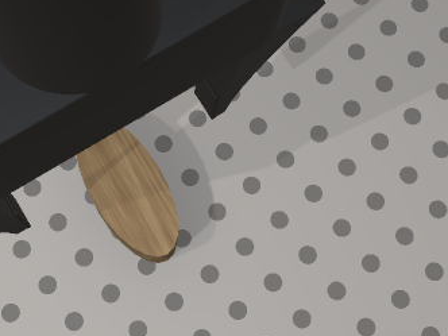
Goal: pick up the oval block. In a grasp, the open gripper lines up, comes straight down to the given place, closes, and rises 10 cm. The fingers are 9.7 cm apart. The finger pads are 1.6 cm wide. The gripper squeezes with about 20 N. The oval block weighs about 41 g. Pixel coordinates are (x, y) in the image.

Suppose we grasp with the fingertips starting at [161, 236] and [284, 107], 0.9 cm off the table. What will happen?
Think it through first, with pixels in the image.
Way in: a finger hits the oval block at [147, 223].
Answer: A finger hits the oval block on the way in.
